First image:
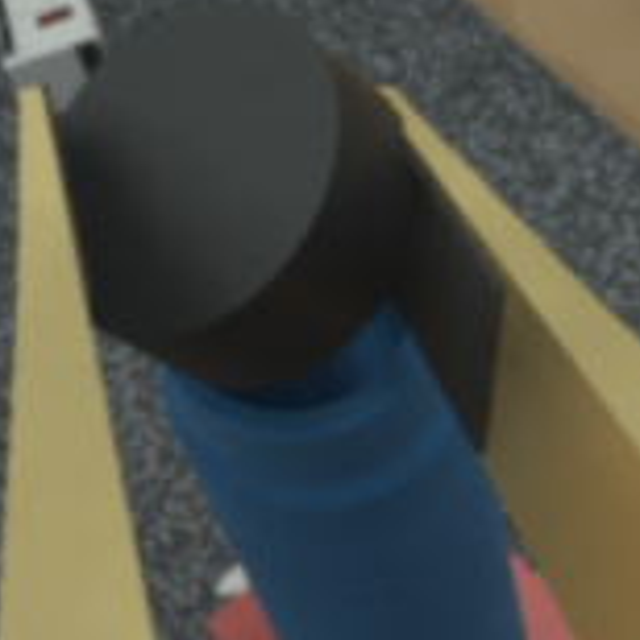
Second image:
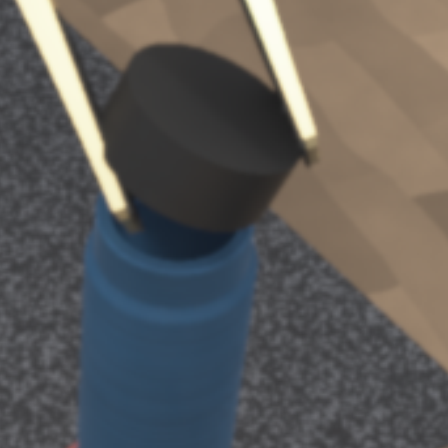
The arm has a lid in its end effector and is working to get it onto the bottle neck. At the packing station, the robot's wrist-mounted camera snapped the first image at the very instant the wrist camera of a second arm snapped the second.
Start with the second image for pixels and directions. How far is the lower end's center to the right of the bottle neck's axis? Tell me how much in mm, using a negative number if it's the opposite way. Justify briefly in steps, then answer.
Lower end at [181, 165], bottle neck at [175, 211]
Gap along the axis ≈ 13.9 mm
Pushed straight on, it lands at [176, 216]
Its miss has a component of 1.3 px to the right
Scale that way ≈ 5.42 px/mm
Offset = 1.3 / 5.42 = 0.2 mm
=> 0.2
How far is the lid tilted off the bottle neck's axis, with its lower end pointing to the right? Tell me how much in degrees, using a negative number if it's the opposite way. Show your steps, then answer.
Lower end at [181, 165]
10 mm back along its center line: [206, 124]
If it were straight, that would be at [184, 126]
The difference has a component of 21.0 px to the right
At about 5.71 px/mm, that's 21.0 / 5.71 = 3.7 mm
Its top leans asin(3.7 / 10) = 22° that way, so its lower end points to the left
=> -22
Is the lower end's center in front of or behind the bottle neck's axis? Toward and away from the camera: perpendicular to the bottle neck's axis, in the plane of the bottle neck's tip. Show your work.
The second image: lower end at [181, 165], bottle neck at [175, 211]
The first image: lower end at [262, 219], bottle neck at [288, 304]
Let g be the gap along the axis, d the offset away from the second image's camera, and s the offset to the right in the second image
s ≈ 0.2 mm
In the second image it looks 8.5 mm out along the axis: 0.67 g + 0.74 d = 8.5
In the first image it looks 8.4 mm out along the axis: 0.53 g - 0.77 d + 0.36 s = 8.4
Solving: g = 14.0 mm, d = -1.2 mm
=> In front
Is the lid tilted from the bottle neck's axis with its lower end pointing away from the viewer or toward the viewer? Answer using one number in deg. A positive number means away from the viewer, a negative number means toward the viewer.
-11
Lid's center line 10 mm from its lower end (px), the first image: [202, 180]
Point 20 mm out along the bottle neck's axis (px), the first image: [250, 195]
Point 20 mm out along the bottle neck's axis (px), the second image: [182, 136]
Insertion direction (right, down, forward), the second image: [-0.03, 0.68, 0.73]
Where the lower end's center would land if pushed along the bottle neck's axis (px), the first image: [288, 293]
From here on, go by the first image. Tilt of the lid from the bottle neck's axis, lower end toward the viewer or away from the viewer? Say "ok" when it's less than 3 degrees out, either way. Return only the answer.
ok
